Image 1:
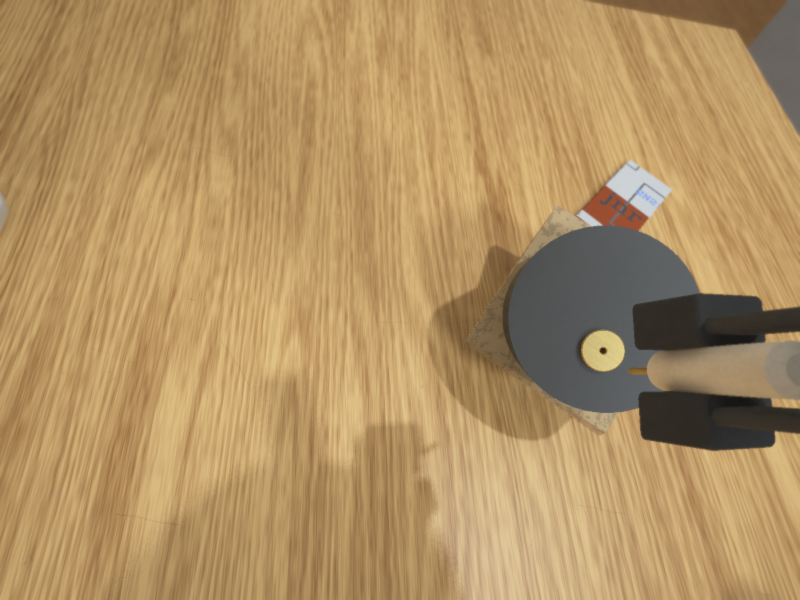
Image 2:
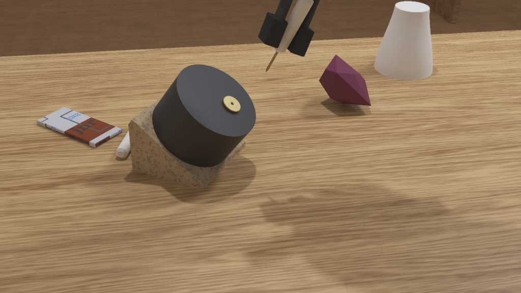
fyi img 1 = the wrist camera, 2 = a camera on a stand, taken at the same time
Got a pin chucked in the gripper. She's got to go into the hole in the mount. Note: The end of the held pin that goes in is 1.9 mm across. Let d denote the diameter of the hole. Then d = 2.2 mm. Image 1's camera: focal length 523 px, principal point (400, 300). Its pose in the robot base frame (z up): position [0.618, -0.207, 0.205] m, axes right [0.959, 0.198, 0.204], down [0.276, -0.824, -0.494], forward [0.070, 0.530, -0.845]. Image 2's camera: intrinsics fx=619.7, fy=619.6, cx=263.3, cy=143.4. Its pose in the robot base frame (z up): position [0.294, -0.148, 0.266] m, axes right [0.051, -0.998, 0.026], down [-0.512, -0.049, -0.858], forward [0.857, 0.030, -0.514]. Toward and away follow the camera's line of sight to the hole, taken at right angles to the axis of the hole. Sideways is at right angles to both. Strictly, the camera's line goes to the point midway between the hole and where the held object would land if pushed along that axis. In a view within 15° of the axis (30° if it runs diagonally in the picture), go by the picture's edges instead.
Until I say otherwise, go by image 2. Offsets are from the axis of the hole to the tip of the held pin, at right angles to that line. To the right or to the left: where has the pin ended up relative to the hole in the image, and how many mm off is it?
To the right, 4 mm
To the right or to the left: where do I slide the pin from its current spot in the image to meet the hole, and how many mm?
To the left, 4 mm
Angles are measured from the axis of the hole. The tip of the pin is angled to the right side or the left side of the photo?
It is angled to the right side.
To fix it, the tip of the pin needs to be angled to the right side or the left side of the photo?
It needs to be angled to the left side.
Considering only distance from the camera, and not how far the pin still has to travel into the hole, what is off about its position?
It is too close to the camera
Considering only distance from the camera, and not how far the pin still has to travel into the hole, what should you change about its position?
Move it farther from the camera
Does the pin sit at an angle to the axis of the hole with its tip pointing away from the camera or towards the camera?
towards
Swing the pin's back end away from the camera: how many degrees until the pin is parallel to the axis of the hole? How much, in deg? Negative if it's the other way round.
-3.5
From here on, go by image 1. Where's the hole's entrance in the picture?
(603, 350)
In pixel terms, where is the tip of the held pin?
(628, 370)
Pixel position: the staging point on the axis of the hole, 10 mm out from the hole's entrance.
(610, 352)
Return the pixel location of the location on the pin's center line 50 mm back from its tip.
(745, 370)
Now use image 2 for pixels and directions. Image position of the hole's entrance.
(232, 103)
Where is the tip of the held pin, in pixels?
(265, 72)
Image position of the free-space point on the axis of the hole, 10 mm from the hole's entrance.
(239, 95)
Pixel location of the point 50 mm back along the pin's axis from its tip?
(298, 13)
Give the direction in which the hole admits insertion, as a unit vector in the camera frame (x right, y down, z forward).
[-0.54, 0.57, 0.62]
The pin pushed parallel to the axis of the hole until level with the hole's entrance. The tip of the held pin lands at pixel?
(235, 107)
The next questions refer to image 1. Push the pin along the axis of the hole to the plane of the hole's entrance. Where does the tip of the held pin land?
(593, 357)
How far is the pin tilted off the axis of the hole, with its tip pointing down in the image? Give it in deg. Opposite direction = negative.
+6.5
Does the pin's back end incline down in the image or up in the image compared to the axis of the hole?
up
